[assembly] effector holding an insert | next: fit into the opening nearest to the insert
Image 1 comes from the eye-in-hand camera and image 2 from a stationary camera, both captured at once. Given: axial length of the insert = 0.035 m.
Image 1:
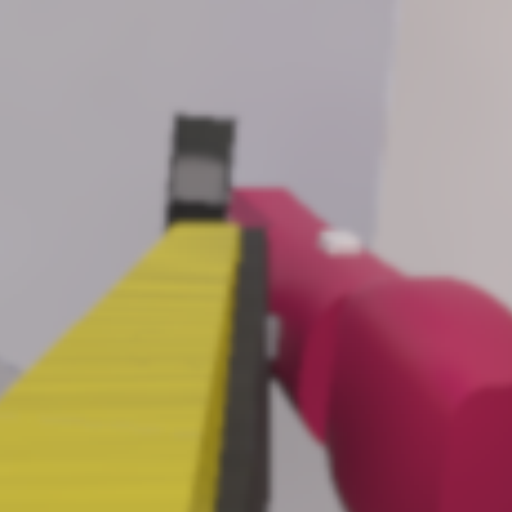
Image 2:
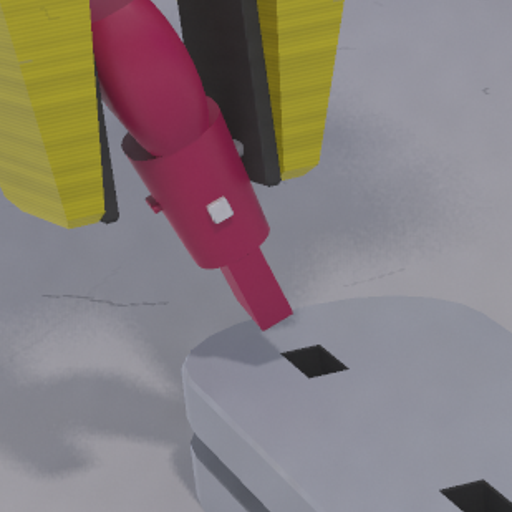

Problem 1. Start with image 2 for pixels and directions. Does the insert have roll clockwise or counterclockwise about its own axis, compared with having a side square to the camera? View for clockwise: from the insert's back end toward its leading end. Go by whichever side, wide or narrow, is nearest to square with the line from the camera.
counterclockwise

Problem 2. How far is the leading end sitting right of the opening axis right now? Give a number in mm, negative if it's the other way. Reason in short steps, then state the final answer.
Leading end at (266, 308), opening at (314, 361)
Gap along the axis ≈ 5.4 mm
Pushed straight in, it lands at (272, 363)
Its miss has a component of 42.0 px left
Scale that way ≈ 10.76 px/mm
Offset = 42.0 / 10.76 = 3.9 mm
Final answer: -3.9

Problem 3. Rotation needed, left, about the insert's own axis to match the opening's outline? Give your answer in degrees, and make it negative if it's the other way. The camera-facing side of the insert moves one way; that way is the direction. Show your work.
Across its leading end, its midline runs from (250, 317) to (281, 299)
Matched to the opening, that would run from (251, 318) to (281, 299)
So it's rolled about 2° left
Final answer: -2

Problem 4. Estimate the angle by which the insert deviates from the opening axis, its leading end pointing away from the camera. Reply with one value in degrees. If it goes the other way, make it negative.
12
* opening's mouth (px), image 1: (200, 176)
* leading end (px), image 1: (249, 242)
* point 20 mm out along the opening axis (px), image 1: (180, 313)
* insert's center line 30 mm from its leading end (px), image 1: (454, 441)
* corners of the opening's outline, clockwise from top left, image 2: (282, 353), (318, 345), (347, 369), (310, 377)
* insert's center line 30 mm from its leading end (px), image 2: (124, 42)
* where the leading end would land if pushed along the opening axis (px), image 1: (252, 208)

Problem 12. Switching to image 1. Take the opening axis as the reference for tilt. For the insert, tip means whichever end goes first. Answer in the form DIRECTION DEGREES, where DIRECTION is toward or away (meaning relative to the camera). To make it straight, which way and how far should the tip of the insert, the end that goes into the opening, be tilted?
toward 6
